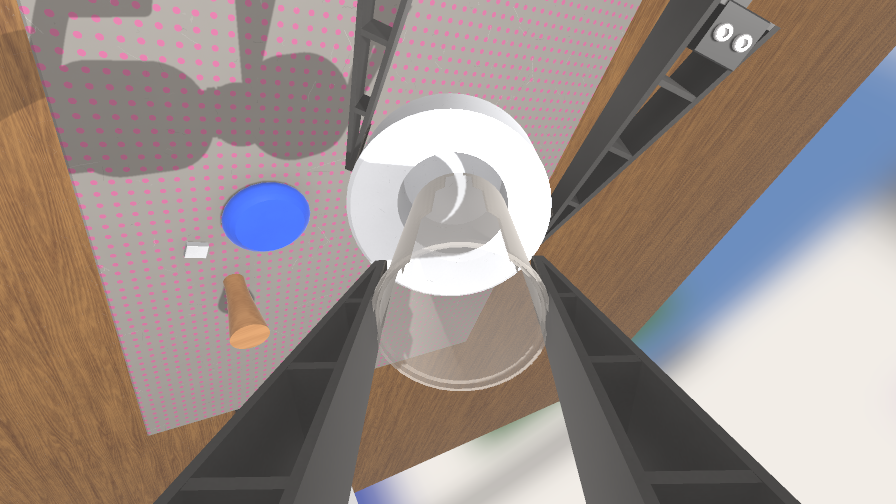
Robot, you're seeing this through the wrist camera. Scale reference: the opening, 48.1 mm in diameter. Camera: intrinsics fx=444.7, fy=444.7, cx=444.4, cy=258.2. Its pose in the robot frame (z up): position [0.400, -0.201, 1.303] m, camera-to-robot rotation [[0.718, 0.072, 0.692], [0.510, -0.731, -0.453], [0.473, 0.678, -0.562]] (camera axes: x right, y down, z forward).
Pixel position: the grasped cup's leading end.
(459, 220)
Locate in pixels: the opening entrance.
(452, 206)
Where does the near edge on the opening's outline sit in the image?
(451, 152)
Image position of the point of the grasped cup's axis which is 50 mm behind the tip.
(459, 279)
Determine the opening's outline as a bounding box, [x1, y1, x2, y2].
[397, 152, 507, 253]
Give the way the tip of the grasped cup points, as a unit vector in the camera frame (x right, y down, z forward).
[0.02, -0.47, 0.88]
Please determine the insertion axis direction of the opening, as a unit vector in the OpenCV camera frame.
[0.01, -0.52, 0.85]
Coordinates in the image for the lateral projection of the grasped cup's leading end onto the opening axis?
(452, 211)
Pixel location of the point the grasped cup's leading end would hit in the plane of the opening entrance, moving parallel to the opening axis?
(458, 214)
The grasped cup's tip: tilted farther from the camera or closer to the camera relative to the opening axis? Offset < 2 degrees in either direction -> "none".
Farther
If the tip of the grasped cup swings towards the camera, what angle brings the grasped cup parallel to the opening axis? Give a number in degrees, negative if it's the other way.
3
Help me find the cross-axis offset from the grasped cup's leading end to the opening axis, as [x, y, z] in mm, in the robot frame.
[-3.6, 1.9, -2.5]
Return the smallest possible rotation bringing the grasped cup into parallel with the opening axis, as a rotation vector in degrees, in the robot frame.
[2, 2, 1]
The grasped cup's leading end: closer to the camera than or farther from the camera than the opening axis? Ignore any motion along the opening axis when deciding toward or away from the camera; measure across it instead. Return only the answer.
Farther
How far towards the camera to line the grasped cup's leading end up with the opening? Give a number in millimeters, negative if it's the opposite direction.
4
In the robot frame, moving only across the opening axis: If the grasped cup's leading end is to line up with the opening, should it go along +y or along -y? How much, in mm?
+y, 2 mm
